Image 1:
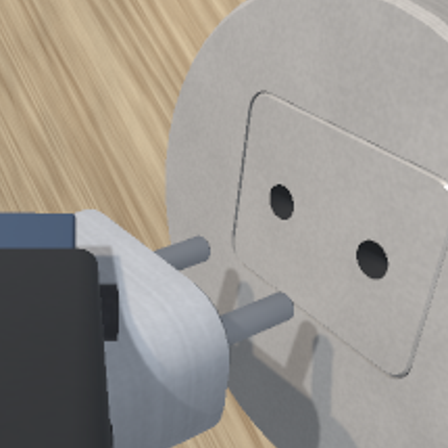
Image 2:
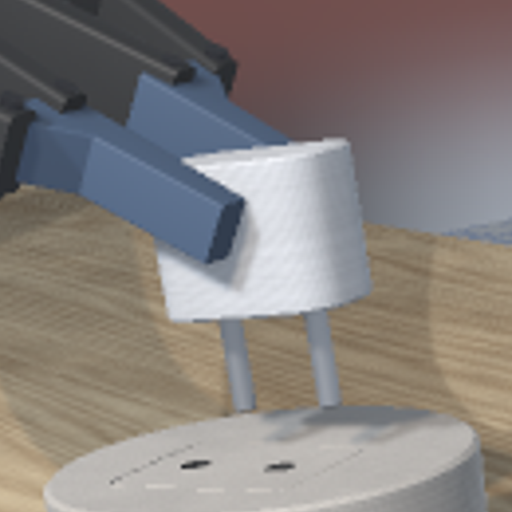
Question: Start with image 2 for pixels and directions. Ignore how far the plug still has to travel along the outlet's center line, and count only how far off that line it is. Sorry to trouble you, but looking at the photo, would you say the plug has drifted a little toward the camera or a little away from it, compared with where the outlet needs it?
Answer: away

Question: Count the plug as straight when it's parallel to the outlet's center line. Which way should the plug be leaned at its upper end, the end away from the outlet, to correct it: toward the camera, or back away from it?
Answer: Toward the camera

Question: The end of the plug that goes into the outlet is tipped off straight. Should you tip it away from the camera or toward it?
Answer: away

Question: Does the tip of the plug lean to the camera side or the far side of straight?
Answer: It leans to the camera side, by 2°.

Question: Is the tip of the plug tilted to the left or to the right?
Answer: The tip is tilted to the right.

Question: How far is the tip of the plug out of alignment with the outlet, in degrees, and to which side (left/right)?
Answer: 2 degrees, right

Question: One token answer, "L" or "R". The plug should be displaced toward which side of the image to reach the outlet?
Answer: L
